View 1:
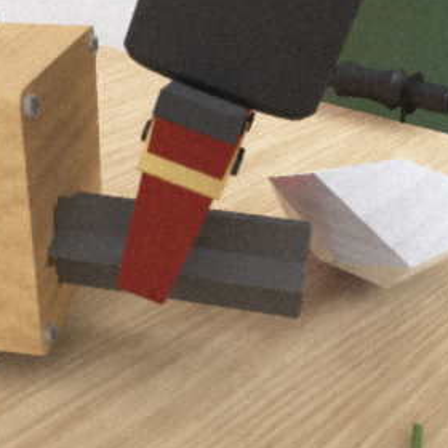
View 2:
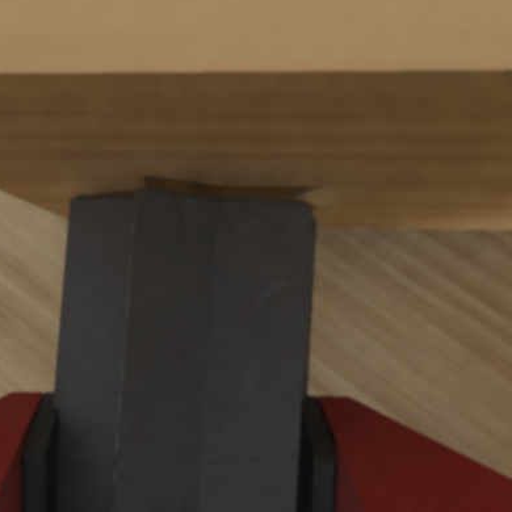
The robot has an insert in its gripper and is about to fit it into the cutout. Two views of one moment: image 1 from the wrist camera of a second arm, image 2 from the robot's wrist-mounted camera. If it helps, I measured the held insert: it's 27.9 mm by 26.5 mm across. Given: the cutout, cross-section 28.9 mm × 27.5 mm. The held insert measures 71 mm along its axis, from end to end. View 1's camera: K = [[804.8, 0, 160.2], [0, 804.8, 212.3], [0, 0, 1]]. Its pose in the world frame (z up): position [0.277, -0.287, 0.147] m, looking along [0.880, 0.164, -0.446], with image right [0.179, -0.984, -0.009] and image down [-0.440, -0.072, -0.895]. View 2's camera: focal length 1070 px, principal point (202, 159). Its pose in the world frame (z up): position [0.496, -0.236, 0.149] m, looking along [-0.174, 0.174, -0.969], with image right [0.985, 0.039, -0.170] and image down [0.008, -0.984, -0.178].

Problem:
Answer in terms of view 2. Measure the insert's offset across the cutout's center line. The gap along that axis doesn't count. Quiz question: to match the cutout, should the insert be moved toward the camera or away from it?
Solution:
Away from it
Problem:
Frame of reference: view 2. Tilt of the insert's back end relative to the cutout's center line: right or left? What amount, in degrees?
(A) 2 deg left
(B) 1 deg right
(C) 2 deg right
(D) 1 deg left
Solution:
A
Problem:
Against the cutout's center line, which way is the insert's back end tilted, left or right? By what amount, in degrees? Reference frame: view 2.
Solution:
2 deg left
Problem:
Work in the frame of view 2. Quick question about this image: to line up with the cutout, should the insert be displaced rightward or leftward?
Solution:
It should be displaced rightward.
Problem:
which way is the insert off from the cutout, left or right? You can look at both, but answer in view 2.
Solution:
left
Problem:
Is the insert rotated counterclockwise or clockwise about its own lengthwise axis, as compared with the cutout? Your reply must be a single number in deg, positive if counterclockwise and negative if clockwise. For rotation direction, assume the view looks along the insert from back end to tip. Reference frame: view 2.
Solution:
-2
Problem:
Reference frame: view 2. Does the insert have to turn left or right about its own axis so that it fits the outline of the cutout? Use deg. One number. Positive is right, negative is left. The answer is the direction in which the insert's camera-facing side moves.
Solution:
-2
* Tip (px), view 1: (62, 233)
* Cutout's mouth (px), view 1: (61, 240)
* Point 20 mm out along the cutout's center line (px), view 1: (127, 245)
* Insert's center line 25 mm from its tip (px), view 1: (145, 244)
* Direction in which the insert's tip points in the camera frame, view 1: [-0.98, -0.13, 0.18]
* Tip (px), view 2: (203, 201)
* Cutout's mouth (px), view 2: (215, 197)
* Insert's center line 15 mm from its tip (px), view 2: (194, 343)
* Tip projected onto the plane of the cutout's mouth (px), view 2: (204, 193)
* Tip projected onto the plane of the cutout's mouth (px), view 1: (59, 233)
